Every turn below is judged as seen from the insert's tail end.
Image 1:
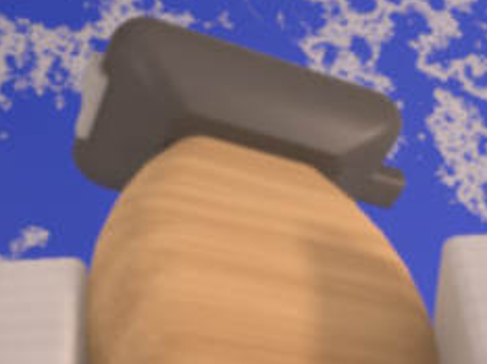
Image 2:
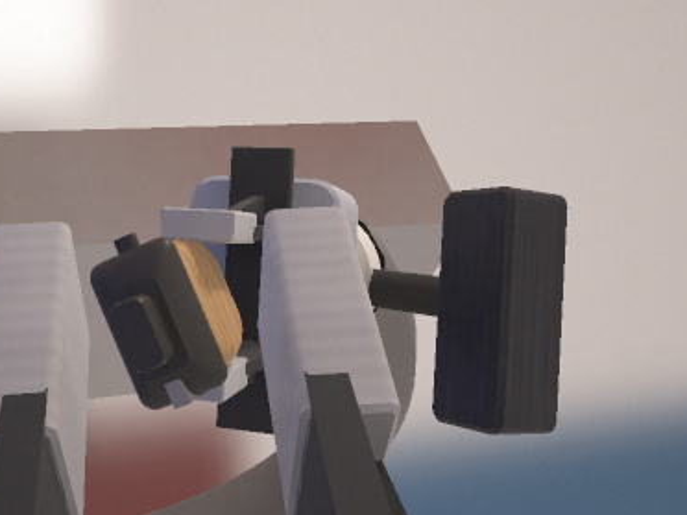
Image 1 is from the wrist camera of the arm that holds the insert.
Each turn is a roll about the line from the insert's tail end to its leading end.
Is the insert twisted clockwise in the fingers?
yes
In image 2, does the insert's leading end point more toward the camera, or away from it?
toward
